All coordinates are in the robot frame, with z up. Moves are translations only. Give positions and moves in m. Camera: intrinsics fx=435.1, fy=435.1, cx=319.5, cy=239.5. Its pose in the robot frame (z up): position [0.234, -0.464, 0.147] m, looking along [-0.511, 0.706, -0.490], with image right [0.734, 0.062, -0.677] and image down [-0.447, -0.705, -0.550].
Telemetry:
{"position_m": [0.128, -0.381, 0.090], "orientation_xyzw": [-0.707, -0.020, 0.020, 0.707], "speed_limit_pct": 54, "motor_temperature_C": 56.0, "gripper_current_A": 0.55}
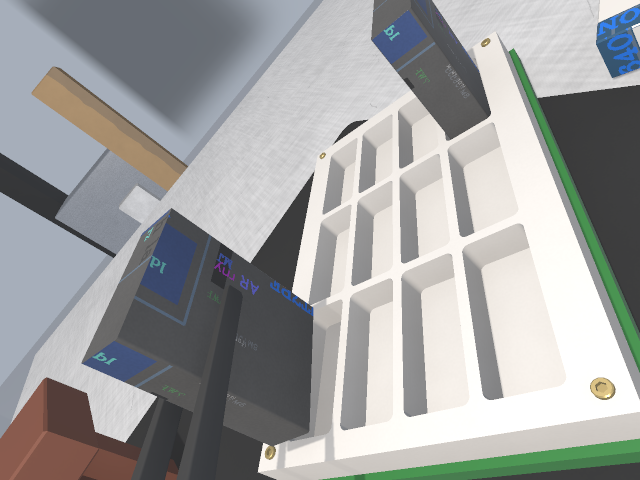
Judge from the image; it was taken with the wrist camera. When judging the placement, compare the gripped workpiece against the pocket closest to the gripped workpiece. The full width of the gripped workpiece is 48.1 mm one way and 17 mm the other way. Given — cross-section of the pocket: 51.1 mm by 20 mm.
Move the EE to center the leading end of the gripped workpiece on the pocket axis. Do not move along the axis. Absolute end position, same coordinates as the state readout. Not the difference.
[0.132, -0.377, 0.090]
